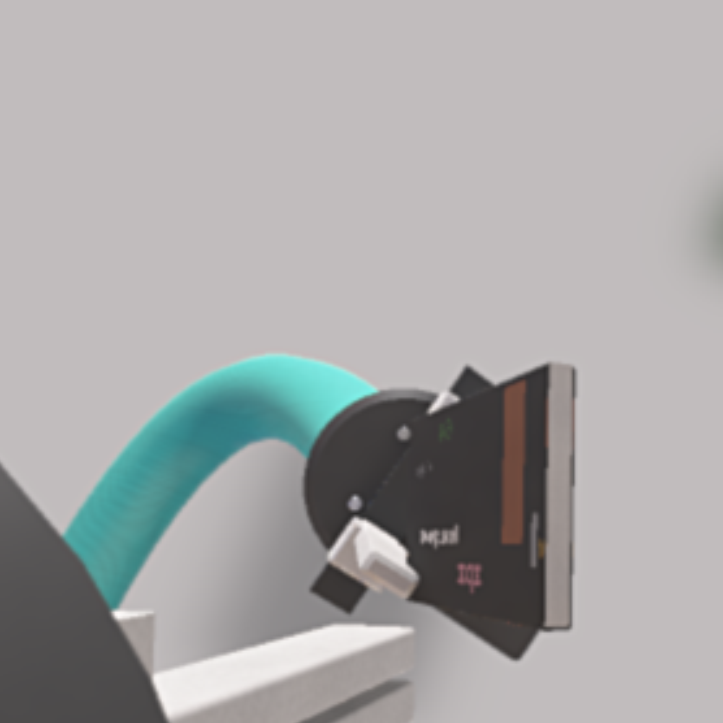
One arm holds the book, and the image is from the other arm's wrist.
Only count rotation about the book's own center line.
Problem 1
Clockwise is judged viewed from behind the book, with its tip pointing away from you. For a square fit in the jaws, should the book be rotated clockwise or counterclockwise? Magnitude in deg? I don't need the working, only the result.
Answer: 31° counterclockwise
